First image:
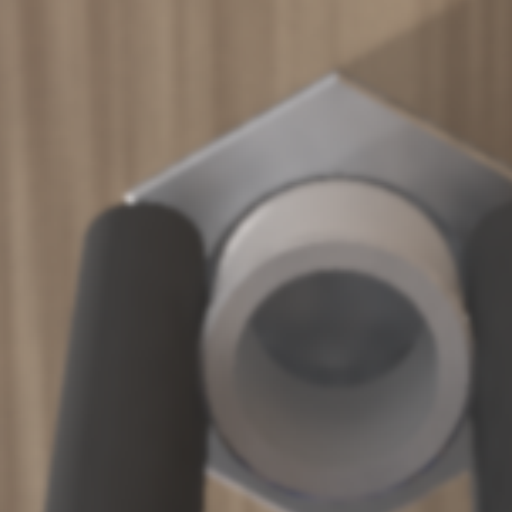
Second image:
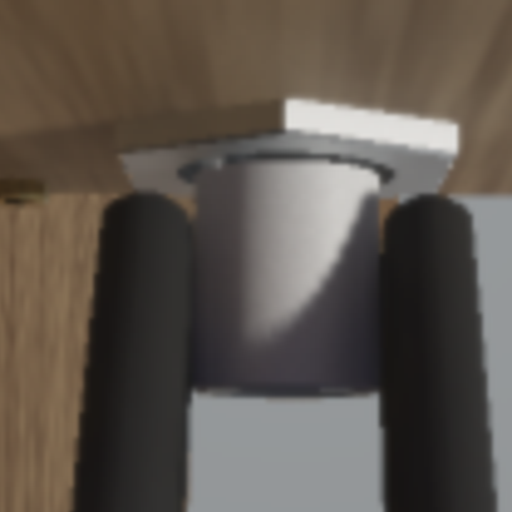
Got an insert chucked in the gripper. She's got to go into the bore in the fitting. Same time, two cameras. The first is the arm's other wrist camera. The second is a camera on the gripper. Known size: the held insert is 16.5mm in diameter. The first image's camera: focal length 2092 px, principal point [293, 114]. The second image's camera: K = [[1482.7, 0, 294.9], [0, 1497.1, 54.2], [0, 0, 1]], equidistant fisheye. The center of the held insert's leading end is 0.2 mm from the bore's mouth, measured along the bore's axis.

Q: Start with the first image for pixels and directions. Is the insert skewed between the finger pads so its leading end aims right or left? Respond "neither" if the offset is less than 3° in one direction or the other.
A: neither

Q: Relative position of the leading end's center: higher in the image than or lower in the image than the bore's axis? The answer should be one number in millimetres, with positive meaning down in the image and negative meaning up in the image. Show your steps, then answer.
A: Leading end at [337, 300], bore at [338, 314]
Gap along the axis ≈ 0.2 mm
Pushed straight in, it lands at [337, 299]
Its miss has a component of 14.5 px up in the image
Scale that way ≈ 14.4 px/mm
Offset = 14.5 / 14.4 = 1.0 mm
So: -1.0
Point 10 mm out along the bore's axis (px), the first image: [338, 349]
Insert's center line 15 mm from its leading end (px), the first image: [336, 354]
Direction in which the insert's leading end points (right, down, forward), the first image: [0.02, -0.13, 0.99]
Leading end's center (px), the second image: [286, 179]
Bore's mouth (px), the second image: [286, 175]
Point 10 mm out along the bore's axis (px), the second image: [285, 289]
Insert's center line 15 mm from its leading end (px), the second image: [285, 349]
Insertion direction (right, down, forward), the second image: [0.01, -0.96, 0.28]
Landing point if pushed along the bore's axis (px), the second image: [286, 177]
